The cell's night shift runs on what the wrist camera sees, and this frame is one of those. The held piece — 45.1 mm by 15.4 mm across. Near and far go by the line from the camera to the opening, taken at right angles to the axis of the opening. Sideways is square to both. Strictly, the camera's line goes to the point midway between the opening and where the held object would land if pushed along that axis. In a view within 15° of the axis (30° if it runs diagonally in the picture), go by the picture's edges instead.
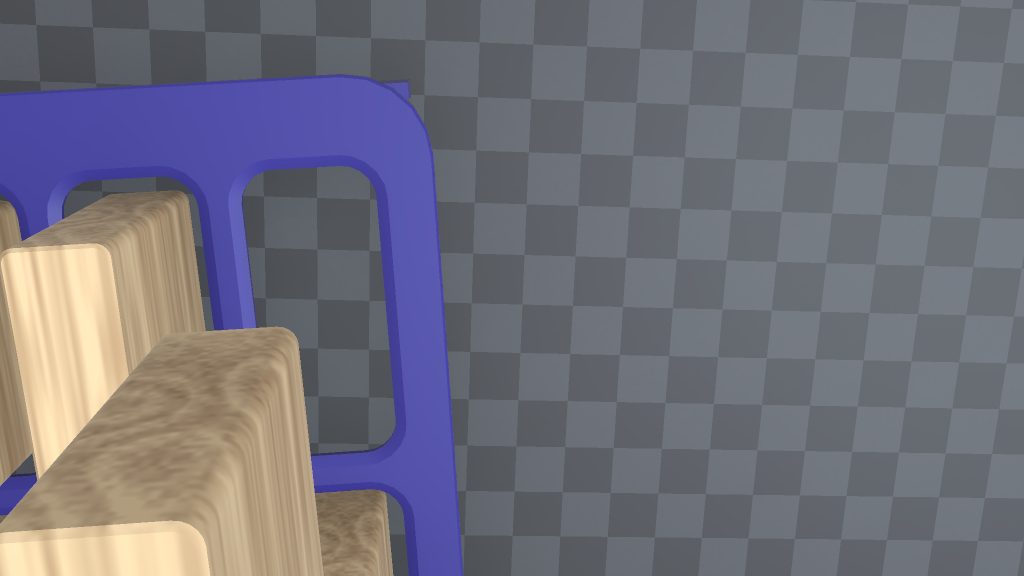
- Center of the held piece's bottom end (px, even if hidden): x=250, y=517
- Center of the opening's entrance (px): x=320, y=318
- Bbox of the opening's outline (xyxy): [236, 164, 397, 461]
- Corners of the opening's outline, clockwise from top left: x=236, y=172, x=373, y=164, x=397, y=452, x=270, y=461
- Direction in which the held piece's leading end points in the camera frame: [-0.05, -0.26, 0.96]
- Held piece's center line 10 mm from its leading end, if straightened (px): x=232, y=559
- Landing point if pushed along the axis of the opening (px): x=322, y=337
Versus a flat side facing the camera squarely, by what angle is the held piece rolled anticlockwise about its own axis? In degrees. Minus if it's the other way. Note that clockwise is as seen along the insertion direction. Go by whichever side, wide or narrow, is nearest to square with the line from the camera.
26
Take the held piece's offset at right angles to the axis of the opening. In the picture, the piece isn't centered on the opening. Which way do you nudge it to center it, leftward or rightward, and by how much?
Leftward, 1.7 mm
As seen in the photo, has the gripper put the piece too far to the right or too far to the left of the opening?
It has put it too far to the right.
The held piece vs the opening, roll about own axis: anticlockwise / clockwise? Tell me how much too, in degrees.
0°
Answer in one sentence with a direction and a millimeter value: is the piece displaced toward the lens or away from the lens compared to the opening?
It is displaced 3.1 mm away from the lens.
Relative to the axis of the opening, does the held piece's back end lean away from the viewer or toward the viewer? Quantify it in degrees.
0°
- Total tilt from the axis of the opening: 0°
